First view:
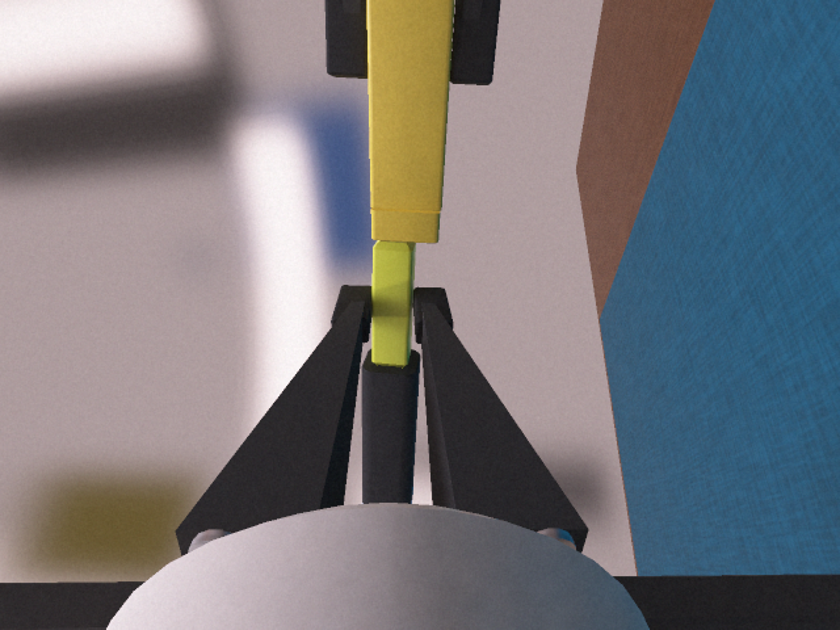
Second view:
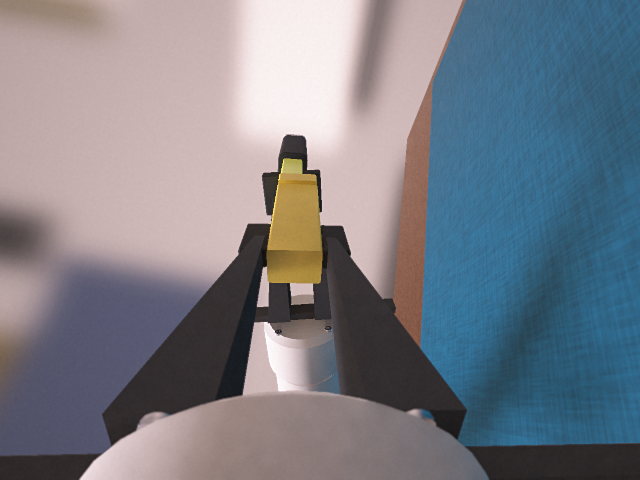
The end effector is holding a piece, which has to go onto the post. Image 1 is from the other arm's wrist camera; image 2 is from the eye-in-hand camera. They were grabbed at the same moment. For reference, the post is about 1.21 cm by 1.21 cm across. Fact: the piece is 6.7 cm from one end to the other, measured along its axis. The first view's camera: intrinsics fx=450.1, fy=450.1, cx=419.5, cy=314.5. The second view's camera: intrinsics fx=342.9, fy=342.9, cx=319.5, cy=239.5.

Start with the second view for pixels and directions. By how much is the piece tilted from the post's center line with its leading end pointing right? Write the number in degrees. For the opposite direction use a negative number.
0
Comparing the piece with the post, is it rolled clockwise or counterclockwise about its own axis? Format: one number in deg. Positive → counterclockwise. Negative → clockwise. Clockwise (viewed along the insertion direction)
2
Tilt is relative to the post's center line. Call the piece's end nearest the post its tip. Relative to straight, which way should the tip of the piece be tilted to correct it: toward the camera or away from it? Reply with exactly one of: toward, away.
away
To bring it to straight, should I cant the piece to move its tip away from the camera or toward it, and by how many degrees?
Tip away from the camera, 6°
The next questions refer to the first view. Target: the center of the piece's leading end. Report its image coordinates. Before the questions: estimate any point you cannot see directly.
[407, 230]
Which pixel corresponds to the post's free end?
[395, 238]
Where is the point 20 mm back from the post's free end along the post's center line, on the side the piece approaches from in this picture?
[396, 170]
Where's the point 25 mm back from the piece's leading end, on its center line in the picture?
[409, 142]
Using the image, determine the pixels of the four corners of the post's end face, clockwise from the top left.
[382, 233], [411, 235], [408, 243], [377, 241]
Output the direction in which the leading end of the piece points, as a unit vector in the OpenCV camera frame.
[-0.04, 0.86, 0.51]
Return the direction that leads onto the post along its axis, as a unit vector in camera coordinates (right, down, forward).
[-0.05, 0.91, 0.42]
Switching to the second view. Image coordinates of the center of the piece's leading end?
[297, 190]
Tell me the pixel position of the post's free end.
[290, 188]
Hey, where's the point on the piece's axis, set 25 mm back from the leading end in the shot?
[296, 213]
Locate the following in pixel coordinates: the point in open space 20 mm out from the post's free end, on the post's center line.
[289, 201]
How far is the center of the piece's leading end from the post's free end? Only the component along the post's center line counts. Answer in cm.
0.3 cm
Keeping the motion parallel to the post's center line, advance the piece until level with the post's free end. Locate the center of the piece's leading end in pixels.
[297, 188]
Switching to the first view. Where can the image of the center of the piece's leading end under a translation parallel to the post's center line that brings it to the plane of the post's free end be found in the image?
[407, 239]
